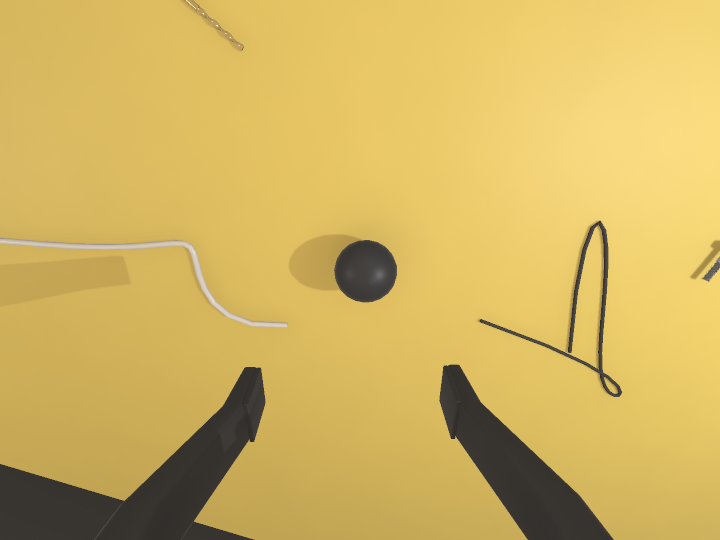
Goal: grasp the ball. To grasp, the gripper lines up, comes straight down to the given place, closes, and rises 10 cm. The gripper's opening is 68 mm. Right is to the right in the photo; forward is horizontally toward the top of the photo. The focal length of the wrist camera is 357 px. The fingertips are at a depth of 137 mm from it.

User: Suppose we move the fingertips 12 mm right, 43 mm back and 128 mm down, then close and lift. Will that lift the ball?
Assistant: No.

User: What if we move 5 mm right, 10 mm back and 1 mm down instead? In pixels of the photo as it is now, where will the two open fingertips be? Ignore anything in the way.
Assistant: [280, 403] and [451, 401]

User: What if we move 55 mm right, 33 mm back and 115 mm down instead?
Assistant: [382, 306] and [476, 306]
